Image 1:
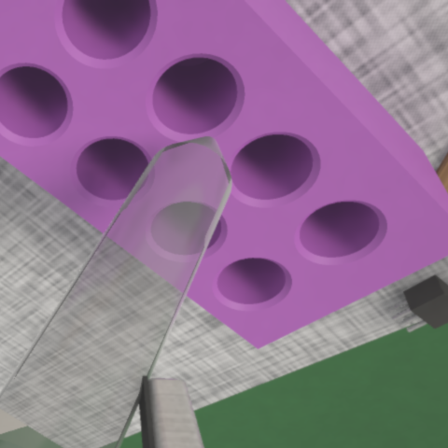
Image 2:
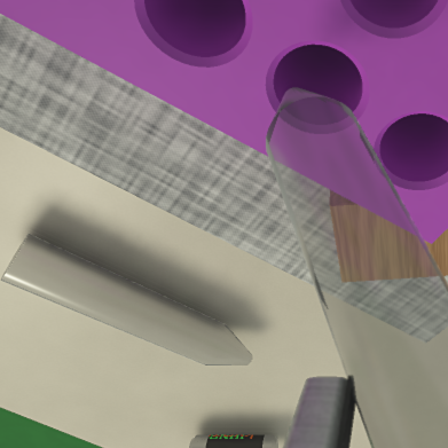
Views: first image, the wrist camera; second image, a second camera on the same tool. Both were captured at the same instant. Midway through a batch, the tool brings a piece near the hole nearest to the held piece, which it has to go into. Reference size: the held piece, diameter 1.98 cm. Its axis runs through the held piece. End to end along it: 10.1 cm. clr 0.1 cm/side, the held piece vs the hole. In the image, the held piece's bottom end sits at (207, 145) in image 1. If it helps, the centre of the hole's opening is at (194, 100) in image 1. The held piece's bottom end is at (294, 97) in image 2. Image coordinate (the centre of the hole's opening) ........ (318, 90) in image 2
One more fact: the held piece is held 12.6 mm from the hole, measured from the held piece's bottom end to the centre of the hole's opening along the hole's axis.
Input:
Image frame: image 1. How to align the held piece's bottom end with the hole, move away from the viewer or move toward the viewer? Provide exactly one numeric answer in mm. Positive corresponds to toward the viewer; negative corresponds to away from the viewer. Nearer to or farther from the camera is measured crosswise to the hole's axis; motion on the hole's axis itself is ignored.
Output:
6.2
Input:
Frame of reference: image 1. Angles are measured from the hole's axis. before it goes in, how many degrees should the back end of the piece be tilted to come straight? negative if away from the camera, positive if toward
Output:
-5°
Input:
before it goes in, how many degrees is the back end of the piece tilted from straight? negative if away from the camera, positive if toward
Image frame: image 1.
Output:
+5°
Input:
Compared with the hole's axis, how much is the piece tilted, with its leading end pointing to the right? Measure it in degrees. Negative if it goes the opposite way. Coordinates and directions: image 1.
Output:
16
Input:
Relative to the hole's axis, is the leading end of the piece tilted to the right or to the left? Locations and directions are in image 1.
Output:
right
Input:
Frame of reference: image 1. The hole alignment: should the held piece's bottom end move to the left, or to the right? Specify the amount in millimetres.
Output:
2.6 mm left
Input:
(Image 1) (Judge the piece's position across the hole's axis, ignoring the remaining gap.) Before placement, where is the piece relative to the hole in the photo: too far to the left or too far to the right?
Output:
It's too far to the right.
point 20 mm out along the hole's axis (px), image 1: (196, 140)
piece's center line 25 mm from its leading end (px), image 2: (322, 159)
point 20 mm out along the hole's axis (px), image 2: (313, 135)
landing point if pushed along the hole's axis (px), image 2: (298, 70)
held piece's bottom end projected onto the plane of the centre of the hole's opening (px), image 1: (205, 120)
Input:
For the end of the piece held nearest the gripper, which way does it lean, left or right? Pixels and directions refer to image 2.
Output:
right
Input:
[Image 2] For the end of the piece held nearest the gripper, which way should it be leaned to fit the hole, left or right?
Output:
left
